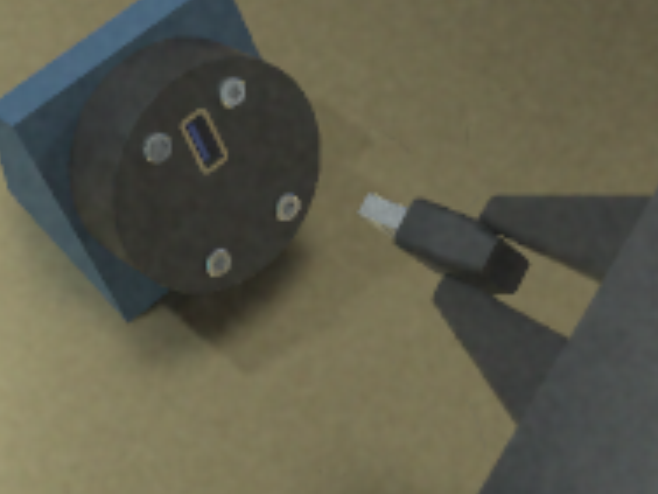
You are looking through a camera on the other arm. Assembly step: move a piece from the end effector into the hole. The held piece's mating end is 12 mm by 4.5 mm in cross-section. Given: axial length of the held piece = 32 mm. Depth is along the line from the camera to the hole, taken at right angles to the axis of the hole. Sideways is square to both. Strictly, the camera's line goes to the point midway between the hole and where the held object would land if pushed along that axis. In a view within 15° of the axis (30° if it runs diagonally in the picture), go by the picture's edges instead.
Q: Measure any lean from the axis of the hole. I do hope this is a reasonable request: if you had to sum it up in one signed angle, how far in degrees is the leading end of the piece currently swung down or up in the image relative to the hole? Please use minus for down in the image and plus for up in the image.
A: -3°
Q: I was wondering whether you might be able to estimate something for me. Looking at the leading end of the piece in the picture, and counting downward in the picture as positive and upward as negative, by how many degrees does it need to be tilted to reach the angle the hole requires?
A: -3°
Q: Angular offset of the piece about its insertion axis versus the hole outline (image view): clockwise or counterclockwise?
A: counterclockwise
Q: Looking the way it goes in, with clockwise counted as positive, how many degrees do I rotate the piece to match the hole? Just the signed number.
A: +26
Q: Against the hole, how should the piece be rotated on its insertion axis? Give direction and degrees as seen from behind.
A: Clockwise 26°
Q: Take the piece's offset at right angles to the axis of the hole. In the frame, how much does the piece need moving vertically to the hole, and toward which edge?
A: 2 mm, toward the bottom edge
